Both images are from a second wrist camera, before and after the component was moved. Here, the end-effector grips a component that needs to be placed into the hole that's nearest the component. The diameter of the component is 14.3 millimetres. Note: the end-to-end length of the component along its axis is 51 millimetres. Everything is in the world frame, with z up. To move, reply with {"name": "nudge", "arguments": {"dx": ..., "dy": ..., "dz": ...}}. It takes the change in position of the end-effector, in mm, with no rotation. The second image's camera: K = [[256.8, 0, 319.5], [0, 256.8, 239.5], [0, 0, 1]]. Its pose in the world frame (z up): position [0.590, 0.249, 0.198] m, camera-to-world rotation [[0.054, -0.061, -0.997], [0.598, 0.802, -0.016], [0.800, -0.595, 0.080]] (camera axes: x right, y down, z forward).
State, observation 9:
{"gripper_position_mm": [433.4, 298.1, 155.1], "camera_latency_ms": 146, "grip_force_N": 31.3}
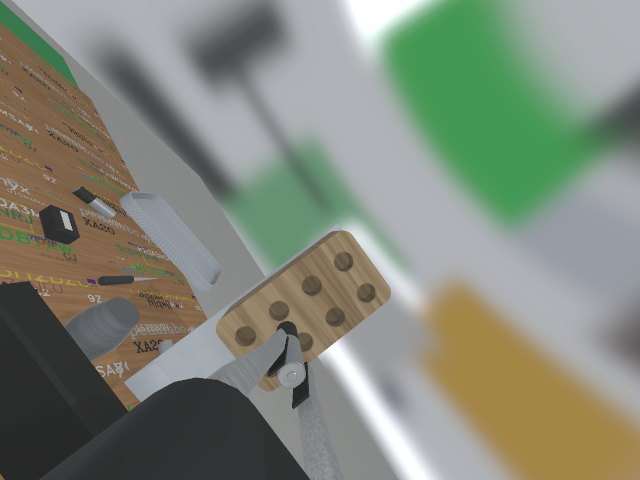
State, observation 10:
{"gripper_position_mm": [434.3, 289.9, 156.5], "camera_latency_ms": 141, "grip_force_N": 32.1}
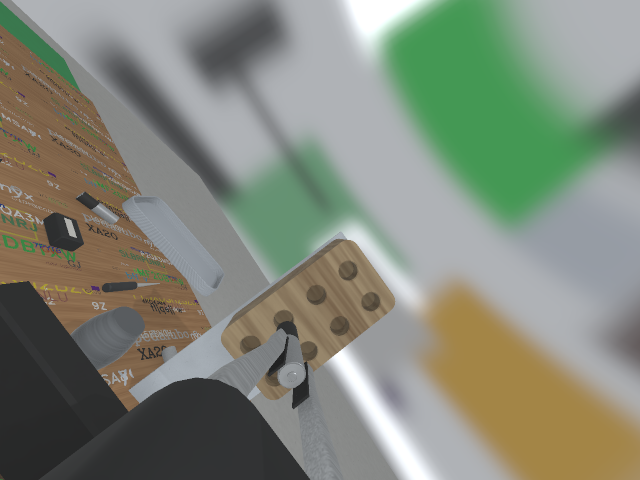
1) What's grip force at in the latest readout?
32.1 N
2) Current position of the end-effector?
[434.3, 289.9, 156.5]
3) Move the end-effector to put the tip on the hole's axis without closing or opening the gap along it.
{"name": "nudge", "arguments": {"dx": 0.0, "dy": 0.2, "dz": -3.3}}
